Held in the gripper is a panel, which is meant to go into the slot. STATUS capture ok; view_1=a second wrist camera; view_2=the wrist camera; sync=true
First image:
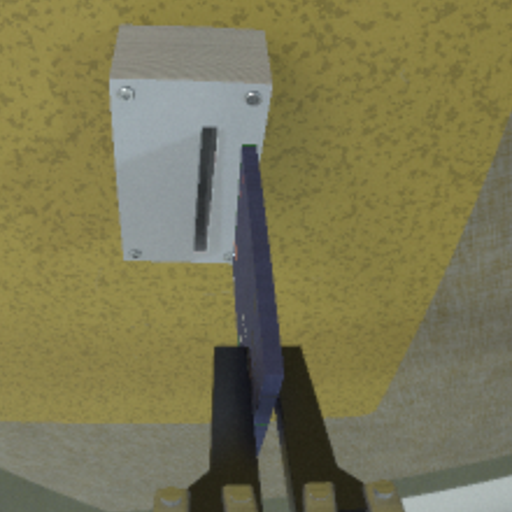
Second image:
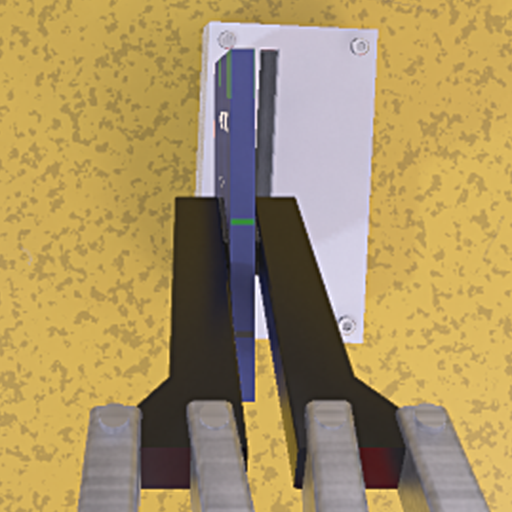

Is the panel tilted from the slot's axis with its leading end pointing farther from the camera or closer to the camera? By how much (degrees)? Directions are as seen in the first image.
1 degree closer
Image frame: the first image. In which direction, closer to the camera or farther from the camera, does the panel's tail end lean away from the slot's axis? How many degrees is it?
1 degree farther
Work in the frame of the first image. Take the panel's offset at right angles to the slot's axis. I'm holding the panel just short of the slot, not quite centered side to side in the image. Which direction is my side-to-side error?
Rightward.
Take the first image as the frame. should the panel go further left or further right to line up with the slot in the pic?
further left
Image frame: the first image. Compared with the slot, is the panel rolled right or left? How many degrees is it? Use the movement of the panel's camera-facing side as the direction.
3 degrees left
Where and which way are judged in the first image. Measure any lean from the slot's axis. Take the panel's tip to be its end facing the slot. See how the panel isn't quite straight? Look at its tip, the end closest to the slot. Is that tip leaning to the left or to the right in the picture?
Left
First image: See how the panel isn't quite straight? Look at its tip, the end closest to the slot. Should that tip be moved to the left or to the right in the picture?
Right
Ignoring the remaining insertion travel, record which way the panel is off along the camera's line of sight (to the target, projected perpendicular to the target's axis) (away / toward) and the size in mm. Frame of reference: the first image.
Toward, 3.9 mm
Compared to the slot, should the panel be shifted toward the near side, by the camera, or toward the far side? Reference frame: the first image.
Toward the far side, 3.9 mm.
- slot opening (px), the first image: [204, 197]
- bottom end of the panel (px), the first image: [243, 213]
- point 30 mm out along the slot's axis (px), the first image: [204, 260]
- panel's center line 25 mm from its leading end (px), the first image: [248, 270]
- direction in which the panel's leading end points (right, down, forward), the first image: [-0.03, -0.82, 0.57]
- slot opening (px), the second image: [263, 162]
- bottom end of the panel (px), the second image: [221, 181]
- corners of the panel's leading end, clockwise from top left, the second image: [213, 64], [229, 64], [230, 299], [213, 299]
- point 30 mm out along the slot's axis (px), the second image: [278, 173]
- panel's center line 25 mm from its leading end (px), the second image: [226, 191]
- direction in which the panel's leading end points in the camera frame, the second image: [0.03, 0.02, 1.00]
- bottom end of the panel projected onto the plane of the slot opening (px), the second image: [218, 176]
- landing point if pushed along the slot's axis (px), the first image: [241, 189]
